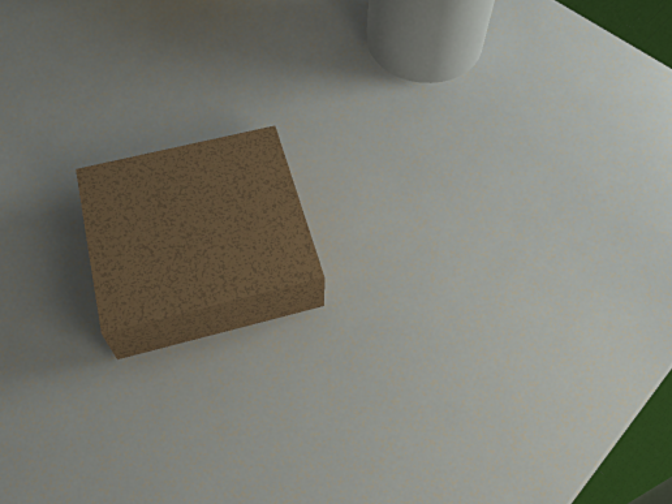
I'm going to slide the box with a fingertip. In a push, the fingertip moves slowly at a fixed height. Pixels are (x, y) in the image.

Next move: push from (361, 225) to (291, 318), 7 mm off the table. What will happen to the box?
It slides, and turns clockwise by about 25° (seen from above).
